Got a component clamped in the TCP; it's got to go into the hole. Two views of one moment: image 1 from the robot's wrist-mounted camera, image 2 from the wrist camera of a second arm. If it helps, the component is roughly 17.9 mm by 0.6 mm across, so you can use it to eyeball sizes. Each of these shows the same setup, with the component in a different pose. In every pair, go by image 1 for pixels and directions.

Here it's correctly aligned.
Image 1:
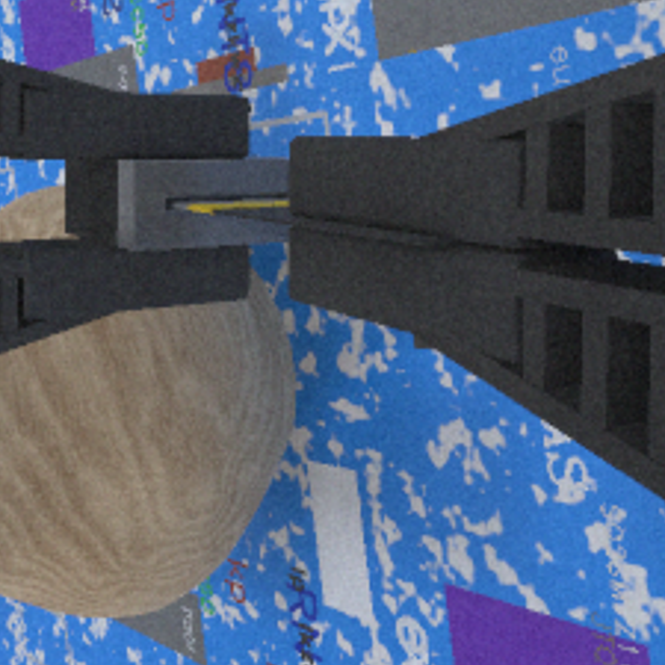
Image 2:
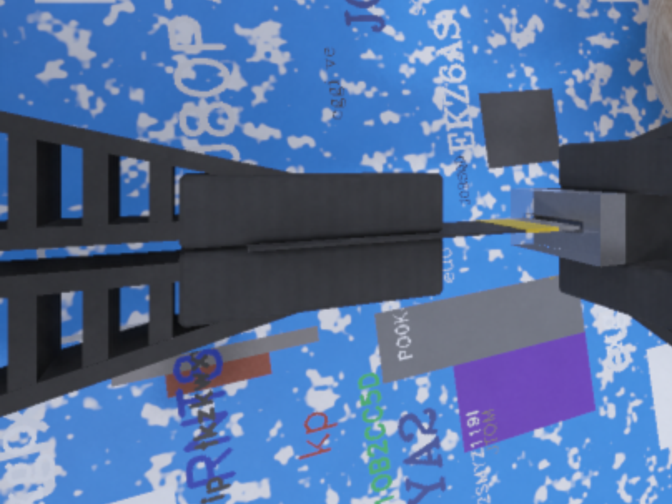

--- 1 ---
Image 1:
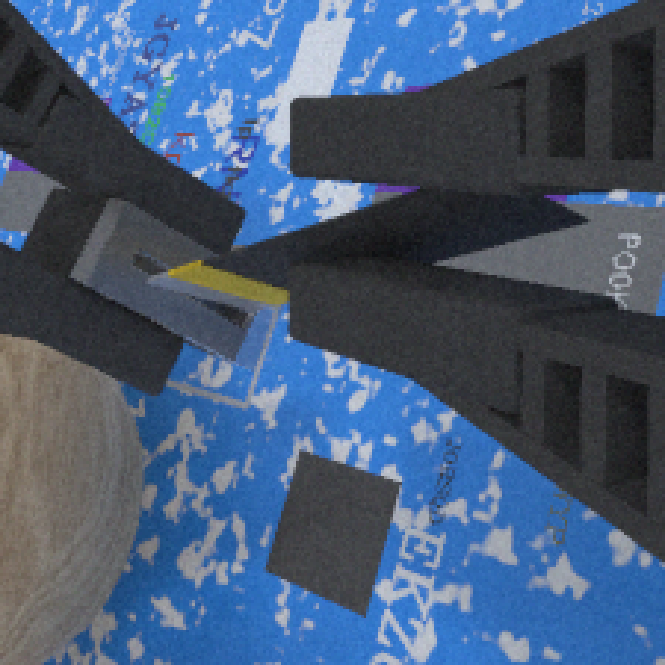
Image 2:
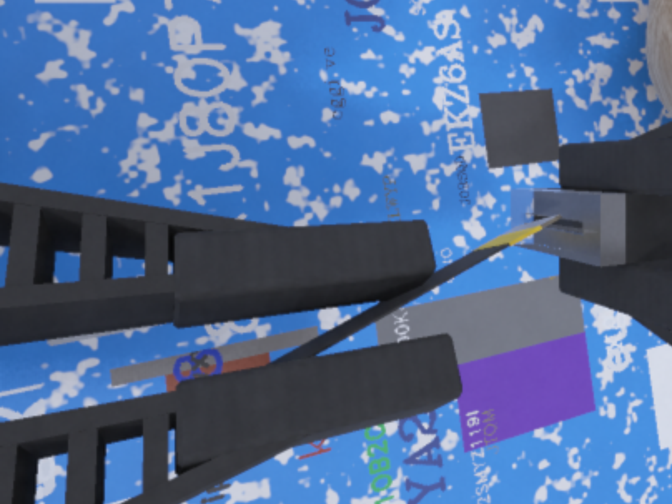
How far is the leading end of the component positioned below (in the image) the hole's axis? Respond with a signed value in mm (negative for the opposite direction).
0
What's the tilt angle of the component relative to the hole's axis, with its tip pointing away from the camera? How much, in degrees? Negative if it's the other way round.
-5
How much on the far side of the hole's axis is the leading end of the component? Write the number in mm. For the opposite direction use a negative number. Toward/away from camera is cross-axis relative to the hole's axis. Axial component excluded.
0
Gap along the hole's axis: 3 mm

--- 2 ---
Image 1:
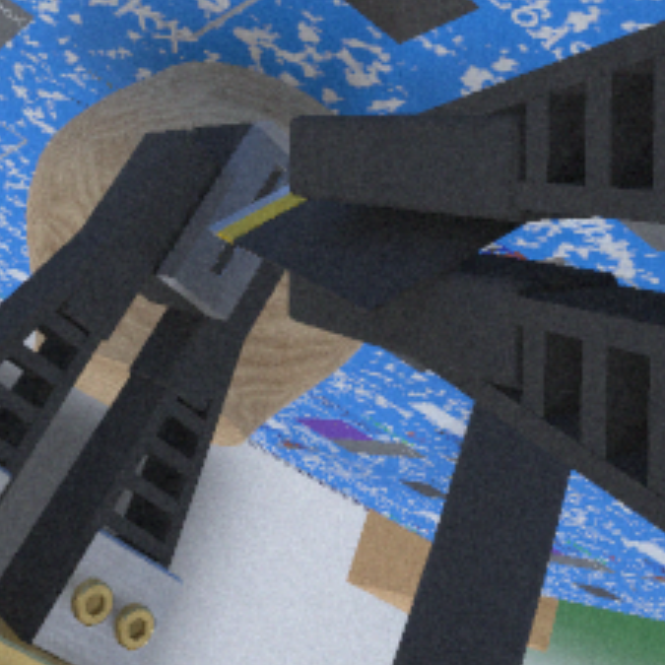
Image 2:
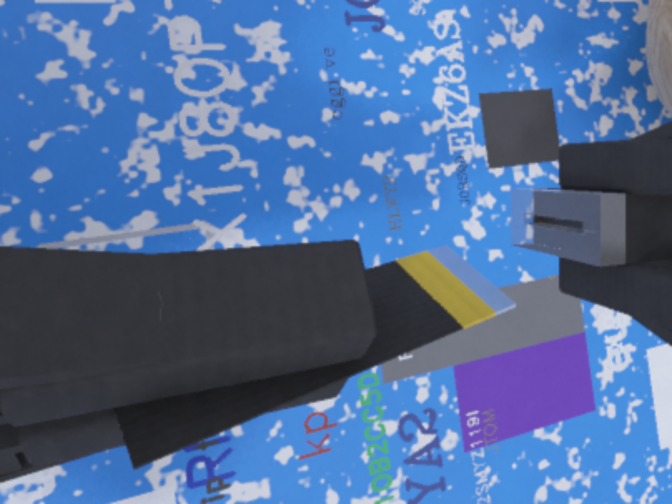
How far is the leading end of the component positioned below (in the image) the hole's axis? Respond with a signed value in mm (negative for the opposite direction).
-3
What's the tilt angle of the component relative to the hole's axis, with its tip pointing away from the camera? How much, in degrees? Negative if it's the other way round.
+14
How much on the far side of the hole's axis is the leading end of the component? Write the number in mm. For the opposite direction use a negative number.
-7
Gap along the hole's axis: 14 mm
